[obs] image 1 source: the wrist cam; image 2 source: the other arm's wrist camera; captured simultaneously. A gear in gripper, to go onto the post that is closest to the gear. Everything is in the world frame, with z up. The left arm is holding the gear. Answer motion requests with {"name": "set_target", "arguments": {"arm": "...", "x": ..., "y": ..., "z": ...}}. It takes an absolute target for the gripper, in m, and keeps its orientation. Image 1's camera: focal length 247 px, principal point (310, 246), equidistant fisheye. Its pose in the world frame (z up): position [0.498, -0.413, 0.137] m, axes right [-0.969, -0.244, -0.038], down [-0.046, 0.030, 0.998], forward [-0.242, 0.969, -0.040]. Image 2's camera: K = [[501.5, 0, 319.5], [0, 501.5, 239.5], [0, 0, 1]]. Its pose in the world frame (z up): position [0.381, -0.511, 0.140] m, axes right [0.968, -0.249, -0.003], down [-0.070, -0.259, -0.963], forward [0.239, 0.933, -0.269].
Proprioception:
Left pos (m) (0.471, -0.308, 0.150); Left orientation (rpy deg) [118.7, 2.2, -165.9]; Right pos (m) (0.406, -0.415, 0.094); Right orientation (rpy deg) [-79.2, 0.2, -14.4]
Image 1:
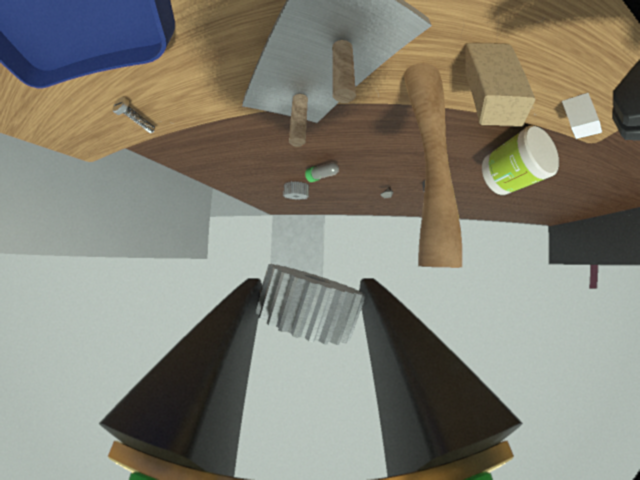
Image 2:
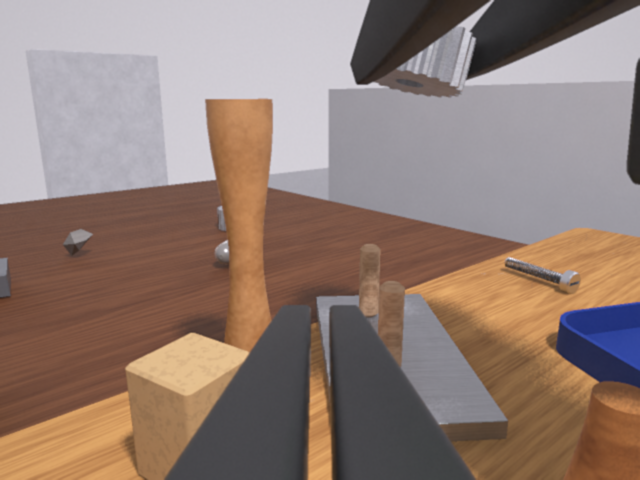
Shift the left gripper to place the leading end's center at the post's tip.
{"name": "set_target", "arguments": {"arm": "left", "x": 0.463, "y": -0.317, "z": 0.067}}
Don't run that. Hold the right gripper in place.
{"name": "set_target", "arguments": {"arm": "right", "x": 0.406, "y": -0.415, "z": 0.094}}
